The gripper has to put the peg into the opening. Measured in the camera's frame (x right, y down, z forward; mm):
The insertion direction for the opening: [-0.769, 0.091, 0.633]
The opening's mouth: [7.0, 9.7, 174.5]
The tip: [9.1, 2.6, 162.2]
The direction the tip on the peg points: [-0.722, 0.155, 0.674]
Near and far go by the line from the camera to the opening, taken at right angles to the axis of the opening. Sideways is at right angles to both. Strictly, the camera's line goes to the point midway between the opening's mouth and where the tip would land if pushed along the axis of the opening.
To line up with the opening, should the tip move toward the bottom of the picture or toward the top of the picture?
down
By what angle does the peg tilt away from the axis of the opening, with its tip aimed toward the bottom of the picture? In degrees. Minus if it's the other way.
4
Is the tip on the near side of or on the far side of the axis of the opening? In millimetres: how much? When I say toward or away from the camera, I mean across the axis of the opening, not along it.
8.0 mm to the near side
